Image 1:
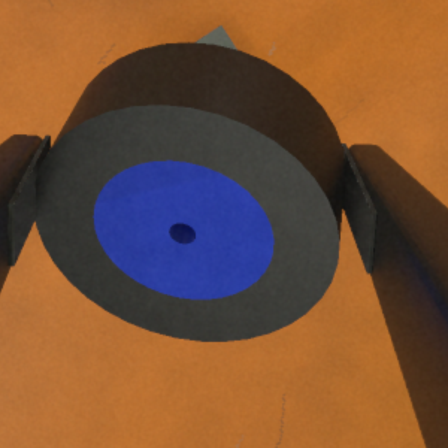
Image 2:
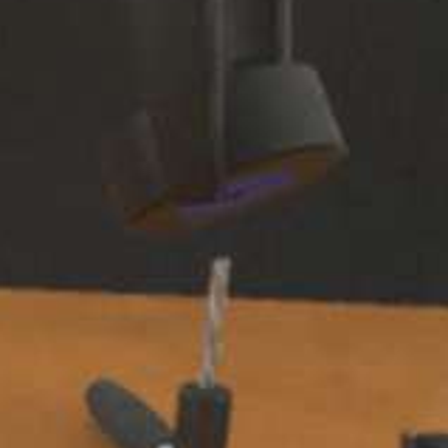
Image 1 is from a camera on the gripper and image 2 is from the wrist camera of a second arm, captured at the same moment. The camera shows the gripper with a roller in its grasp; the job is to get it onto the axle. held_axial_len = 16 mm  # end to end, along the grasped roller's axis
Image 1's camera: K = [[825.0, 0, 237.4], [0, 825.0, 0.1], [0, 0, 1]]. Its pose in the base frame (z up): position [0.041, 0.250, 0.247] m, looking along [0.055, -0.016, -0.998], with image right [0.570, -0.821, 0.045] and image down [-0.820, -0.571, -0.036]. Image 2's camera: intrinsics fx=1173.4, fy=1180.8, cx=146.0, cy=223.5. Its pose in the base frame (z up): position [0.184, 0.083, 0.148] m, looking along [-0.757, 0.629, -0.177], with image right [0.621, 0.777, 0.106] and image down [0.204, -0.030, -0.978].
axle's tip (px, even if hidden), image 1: [203, 155]
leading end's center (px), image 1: [205, 159]
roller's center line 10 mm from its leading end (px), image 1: [192, 202]
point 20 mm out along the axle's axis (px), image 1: [204, 176]
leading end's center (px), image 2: [236, 194]
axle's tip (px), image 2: [221, 258]
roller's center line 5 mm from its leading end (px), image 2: [227, 170]
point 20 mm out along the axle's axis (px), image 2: [234, 155]
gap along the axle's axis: 12.7 mm
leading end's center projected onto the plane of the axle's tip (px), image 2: [228, 260]
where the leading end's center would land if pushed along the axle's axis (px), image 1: [205, 147]
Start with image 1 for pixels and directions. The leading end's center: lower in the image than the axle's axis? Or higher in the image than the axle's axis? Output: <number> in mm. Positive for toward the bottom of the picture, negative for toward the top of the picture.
-1.4
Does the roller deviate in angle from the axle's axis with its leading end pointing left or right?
right
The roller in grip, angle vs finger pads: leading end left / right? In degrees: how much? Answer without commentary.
10.8 degrees right
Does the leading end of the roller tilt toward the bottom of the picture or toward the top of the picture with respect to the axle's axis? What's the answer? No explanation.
up
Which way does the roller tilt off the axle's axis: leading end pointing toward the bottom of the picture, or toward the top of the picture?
up
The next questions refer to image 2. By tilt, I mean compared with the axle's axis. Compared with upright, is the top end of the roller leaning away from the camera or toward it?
away
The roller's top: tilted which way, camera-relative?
Away from the camera.
